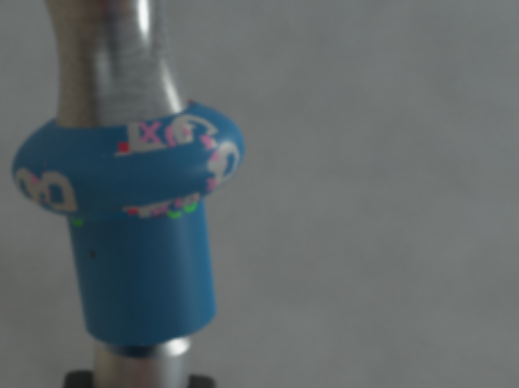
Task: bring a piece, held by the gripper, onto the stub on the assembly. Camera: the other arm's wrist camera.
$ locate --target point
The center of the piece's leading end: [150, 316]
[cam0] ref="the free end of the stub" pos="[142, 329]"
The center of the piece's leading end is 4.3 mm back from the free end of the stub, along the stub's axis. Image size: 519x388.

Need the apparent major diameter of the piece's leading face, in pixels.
132 px
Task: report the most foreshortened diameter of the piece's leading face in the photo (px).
53 px
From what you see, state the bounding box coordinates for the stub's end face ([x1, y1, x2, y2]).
[104, 316, 180, 345]
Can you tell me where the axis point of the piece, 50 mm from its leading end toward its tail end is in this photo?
[114, 60]
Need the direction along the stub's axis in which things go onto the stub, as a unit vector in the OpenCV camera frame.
[-0.05, 0.96, 0.27]
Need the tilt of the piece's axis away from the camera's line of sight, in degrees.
66°
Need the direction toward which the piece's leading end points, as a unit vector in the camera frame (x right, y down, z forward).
[0.13, 0.94, 0.31]
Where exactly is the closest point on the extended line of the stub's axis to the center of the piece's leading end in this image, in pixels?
[143, 310]
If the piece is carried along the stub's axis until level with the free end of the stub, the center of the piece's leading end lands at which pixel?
[149, 337]
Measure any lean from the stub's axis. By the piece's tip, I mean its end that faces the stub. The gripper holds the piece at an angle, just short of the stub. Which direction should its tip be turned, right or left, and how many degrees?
Left, 10 degrees
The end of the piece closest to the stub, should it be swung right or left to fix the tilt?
It should be swung left.
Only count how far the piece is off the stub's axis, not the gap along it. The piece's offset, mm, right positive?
1.5 mm
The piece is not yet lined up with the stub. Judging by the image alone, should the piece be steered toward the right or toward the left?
Toward the left
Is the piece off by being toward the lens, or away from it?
Toward the lens, 3.6 mm.
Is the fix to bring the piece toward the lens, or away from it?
Away from the lens, 3.6 mm.
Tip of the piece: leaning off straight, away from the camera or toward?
Away
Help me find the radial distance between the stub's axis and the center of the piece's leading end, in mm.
3.9 mm
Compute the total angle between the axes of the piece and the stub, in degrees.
10°
